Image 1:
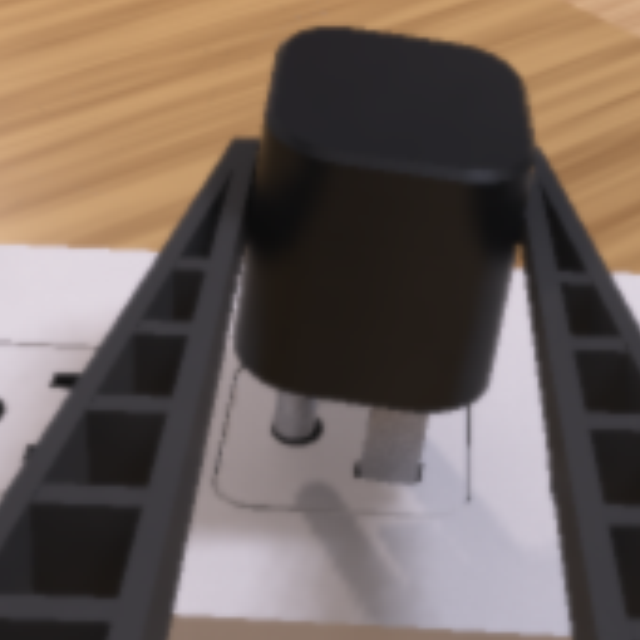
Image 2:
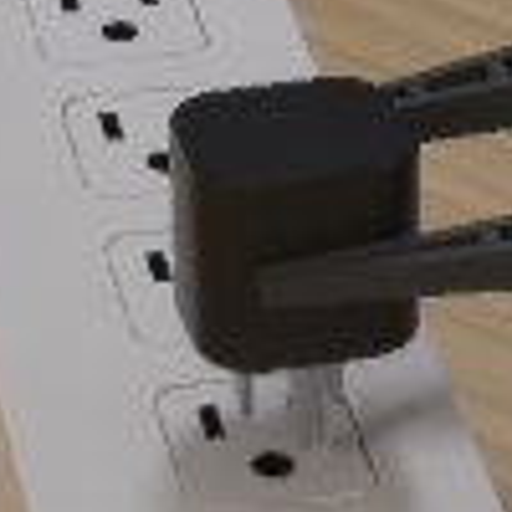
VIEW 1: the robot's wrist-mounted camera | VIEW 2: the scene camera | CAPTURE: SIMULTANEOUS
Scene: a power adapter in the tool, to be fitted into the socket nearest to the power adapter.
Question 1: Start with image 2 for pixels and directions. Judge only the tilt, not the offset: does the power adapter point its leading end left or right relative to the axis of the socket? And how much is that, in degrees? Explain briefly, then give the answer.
Leading end at (297, 418)
30 mm back along its center line: (294, 222)
If it were straight, that would be at (305, 236)
The difference has a component of 11.5 px left
At about 7.58 px/mm, that's 11.5 / 7.58 = 1.5 mm
Its rear end leans asin(1.5 / 30) = 3° that way, so its leading end points right
So: right, 3°
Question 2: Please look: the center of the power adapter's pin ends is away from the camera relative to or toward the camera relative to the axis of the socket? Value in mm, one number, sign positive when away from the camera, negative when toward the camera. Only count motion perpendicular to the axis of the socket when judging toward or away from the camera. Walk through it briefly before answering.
Image 2: leading end at (297, 418), socket at (264, 439)
Image 1: leading end at (343, 435), socket at (347, 430)
Let g be the gap along the axis, d the offset away from image 2's camera, and s the offset to the right in image 2
s ≈ 4.4 mm
In image 2 it looks 3.0 mm out along the axis: 0.79 g + 0.61 d = 3.0
In image 1 it looks -0.4 mm across the axis (right is positive): 0.96 d - 0.29 s = -0.4
Solving: g = 3.1 mm, d = 0.9 mm
So: 0.9
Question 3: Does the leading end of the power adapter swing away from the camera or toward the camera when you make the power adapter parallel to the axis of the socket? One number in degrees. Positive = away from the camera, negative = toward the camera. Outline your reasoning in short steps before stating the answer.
Leading end at (297, 418)
30 mm back along its center line: (294, 222)
If it were straight, that would be at (305, 236)
The difference has a component of 14.9 px away from the camera
At about 4.29 px/mm, that's 14.9 / 4.29 = 3.5 mm
Its rear end leans asin(3.5 / 30) = 7° that way, so its leading end points toward the camera
So: 7
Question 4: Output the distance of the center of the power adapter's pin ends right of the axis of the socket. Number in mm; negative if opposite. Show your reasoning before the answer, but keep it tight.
Leading end at (297, 418), socket at (264, 439)
Gap along the axis ≈ 3.1 mm
Pushed straight in, it lands at (296, 436)
Its miss has a component of 32.1 px right
Scale that way ≈ 7.26 px/mm
Offset = 32.1 / 7.26 = 4.4 mm
So: 4.4
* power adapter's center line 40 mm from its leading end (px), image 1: (396, 126)
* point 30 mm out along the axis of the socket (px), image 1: (351, 209)
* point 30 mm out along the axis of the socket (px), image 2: (271, 258)
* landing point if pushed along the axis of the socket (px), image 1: (342, 457)
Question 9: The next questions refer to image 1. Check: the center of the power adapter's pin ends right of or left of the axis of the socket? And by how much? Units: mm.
left, 0.4 mm
